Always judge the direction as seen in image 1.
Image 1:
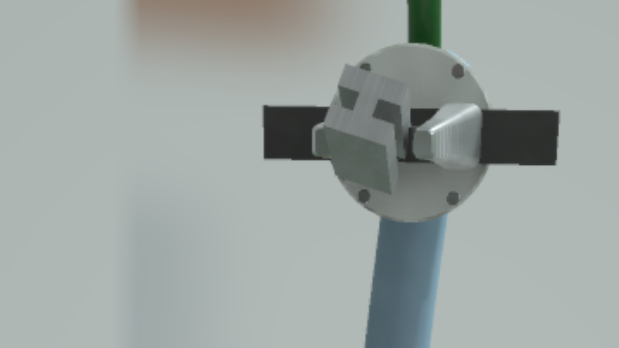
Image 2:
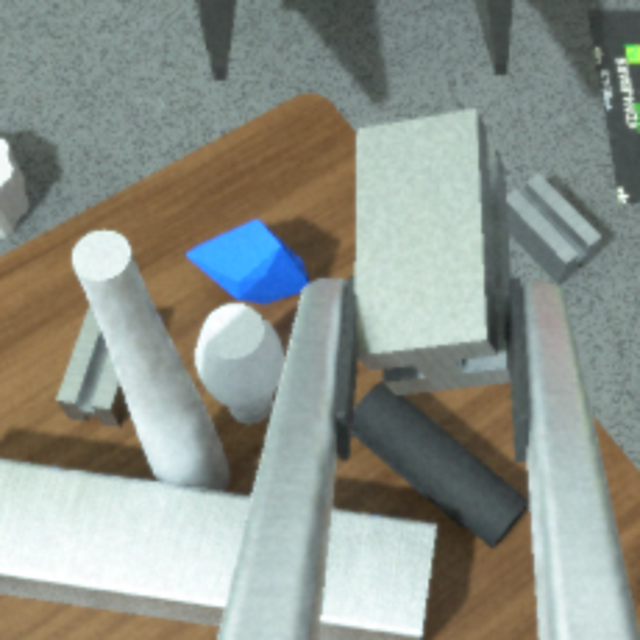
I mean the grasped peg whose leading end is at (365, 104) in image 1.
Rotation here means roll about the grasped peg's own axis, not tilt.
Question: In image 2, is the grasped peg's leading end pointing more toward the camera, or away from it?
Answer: away

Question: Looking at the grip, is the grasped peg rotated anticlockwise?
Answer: no

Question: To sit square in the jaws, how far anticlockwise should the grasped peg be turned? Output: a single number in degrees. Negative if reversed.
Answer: 17
